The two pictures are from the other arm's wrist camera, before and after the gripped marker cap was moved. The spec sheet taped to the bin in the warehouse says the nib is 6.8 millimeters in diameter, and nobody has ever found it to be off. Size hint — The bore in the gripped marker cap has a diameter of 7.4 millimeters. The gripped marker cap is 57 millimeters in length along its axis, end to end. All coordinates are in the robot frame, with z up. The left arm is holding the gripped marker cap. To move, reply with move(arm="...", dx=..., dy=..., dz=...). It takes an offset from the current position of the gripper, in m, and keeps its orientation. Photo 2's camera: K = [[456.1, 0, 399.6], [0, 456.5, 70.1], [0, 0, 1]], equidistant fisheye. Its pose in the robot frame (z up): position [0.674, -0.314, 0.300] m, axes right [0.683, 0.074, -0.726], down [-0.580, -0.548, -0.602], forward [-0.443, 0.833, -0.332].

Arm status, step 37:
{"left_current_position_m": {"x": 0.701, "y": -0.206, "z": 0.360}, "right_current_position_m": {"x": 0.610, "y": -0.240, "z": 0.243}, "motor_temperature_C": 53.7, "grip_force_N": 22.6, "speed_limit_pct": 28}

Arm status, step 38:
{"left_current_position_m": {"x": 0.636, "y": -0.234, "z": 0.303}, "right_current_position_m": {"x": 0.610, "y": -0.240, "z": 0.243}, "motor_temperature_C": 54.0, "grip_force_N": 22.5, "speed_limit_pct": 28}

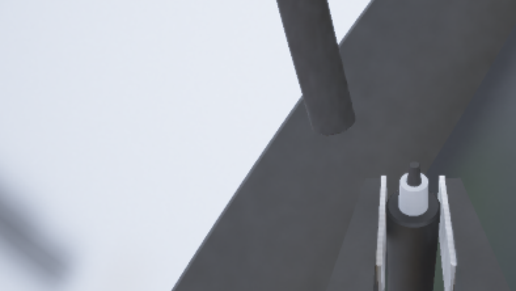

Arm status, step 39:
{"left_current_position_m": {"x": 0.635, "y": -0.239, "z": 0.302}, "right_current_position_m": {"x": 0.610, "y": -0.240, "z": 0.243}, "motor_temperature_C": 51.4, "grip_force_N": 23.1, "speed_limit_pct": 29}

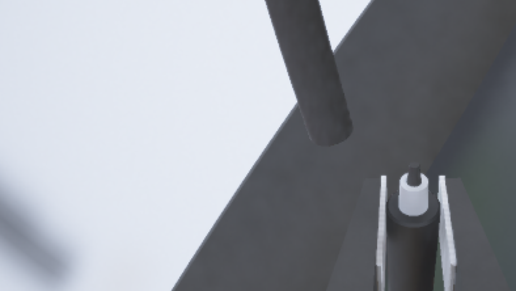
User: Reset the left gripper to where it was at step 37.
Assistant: move(arm="left", dx=0.066, dy=0.033, dz=0.058)
